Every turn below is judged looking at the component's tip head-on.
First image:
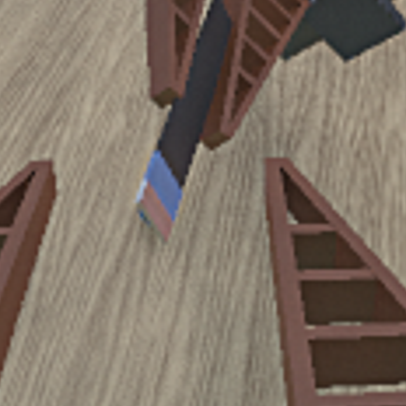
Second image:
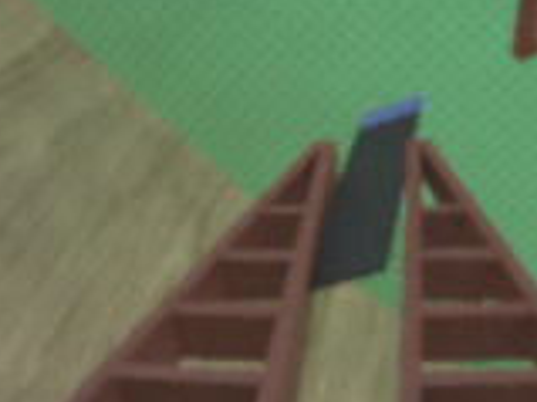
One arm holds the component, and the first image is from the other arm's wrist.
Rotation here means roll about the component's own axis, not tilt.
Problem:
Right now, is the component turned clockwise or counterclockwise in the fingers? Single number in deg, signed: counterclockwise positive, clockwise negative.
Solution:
-19.8
